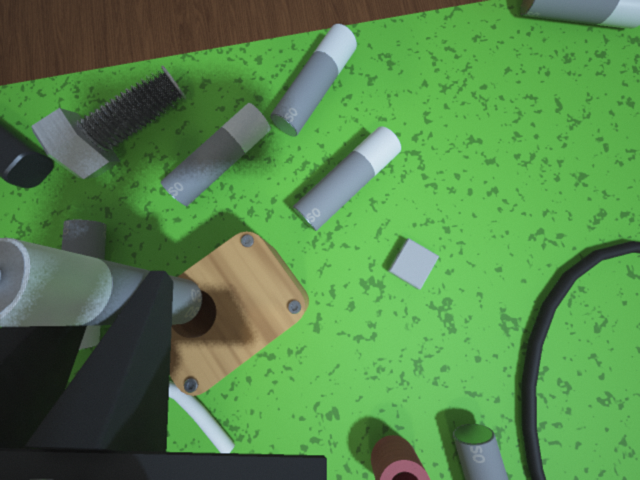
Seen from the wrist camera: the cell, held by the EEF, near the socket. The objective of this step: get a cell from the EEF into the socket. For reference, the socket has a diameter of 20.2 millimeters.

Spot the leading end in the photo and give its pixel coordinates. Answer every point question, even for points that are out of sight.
(181, 301)

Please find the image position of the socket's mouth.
(192, 313)

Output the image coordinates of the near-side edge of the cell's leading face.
(202, 297)

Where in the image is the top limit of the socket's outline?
(190, 289)

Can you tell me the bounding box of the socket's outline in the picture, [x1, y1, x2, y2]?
[168, 288, 216, 338]

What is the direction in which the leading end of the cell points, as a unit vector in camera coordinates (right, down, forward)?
[0.17, 0.26, 0.95]

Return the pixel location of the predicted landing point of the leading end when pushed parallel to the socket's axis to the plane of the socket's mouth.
(183, 301)

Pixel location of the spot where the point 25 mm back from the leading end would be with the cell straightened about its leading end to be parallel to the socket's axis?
(145, 305)

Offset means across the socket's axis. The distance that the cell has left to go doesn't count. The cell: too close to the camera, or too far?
Too far

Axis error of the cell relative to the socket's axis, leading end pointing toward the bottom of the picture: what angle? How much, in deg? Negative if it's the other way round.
8

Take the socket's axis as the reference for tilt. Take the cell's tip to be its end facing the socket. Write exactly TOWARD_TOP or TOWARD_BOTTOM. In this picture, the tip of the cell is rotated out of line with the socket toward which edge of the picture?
TOWARD_BOTTOM

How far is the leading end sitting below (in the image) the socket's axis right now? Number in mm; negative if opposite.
-6

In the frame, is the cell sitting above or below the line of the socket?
Above

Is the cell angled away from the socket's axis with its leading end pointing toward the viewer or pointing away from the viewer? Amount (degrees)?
toward, 7°

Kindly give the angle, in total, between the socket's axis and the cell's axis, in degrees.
11°
